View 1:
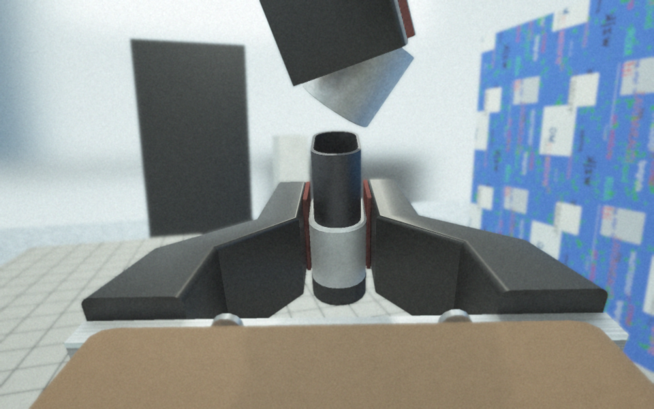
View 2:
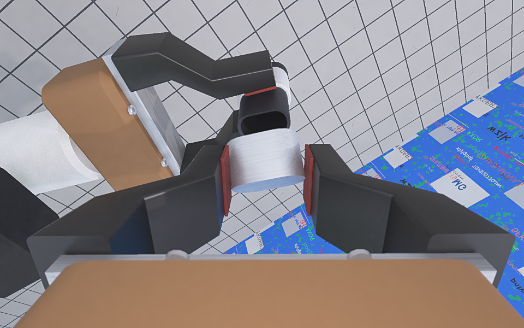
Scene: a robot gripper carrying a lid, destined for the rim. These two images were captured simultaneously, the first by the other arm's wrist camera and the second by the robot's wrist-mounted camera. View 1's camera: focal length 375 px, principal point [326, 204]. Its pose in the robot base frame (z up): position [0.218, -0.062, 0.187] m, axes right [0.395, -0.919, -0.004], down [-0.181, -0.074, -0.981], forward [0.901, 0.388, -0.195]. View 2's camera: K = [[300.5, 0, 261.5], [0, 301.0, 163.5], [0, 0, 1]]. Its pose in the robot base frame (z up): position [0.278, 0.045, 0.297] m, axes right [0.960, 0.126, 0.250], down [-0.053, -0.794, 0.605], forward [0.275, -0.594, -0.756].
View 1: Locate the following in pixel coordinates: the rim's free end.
[335, 141]

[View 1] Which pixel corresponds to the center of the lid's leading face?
[334, 101]

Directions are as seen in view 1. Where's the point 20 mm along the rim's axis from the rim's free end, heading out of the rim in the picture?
[333, 66]

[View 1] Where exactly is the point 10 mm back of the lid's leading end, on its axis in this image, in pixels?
[355, 67]

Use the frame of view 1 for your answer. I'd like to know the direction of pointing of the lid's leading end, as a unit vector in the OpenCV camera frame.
[-0.53, 0.76, 0.37]

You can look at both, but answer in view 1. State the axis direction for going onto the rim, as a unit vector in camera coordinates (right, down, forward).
[0.03, 0.90, 0.44]

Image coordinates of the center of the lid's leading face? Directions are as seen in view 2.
[261, 140]

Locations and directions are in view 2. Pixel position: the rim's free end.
[263, 125]

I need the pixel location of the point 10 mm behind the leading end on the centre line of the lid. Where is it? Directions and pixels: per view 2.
[265, 162]

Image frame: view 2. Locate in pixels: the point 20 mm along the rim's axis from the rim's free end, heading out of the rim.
[263, 152]

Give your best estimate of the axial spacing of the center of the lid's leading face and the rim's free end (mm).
11.4

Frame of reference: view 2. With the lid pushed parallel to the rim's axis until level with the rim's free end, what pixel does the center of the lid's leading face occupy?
[262, 125]

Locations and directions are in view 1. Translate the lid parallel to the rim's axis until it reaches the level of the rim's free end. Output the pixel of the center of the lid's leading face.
[335, 142]

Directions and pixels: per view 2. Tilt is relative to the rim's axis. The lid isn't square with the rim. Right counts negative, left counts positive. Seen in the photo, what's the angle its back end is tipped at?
-9°

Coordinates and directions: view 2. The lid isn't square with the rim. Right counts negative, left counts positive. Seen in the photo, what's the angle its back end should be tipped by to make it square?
9°

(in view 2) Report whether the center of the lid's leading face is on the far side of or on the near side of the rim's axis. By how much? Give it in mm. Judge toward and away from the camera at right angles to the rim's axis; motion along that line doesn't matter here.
0.2 mm to the far side

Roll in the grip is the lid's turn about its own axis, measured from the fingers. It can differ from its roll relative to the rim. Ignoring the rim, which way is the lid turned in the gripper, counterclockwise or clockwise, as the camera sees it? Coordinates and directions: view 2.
It's turned counterclockwise in the gripper.

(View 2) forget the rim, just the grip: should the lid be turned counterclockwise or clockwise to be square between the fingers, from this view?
clockwise

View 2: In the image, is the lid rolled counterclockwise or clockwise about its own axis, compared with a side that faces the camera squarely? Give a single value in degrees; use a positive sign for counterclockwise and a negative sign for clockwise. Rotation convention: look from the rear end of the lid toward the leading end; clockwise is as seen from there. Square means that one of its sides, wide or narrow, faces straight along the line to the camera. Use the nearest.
9

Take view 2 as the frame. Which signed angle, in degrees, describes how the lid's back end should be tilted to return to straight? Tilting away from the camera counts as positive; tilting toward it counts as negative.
-33°

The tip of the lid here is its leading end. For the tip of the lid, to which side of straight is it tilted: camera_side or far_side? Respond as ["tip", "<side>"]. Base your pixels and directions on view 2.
["tip", "camera_side"]

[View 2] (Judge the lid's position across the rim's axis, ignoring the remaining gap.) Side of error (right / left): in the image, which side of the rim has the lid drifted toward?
Left

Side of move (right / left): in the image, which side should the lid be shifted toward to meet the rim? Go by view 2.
Right
